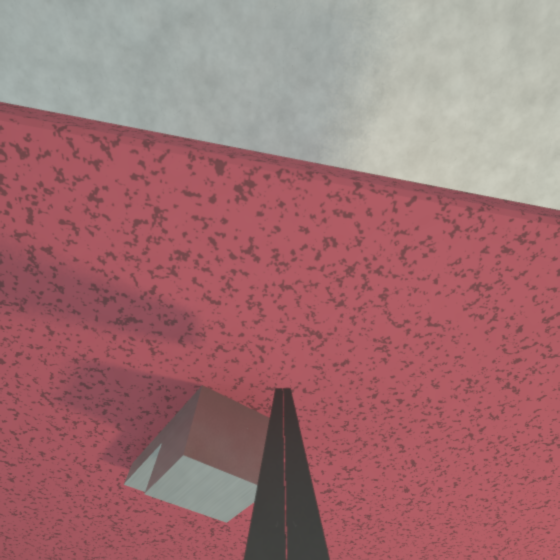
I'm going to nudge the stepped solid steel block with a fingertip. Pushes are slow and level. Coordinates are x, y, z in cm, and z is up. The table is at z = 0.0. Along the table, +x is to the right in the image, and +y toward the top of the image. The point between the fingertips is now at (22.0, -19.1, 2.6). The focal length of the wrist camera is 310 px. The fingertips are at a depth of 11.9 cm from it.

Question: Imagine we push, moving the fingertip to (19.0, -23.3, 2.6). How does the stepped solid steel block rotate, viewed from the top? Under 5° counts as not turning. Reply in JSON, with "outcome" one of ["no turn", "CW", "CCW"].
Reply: {"outcome": "no turn"}

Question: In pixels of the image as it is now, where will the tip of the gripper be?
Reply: (215, 466)

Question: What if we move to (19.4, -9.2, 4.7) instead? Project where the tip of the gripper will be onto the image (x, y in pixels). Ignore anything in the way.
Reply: (133, 104)
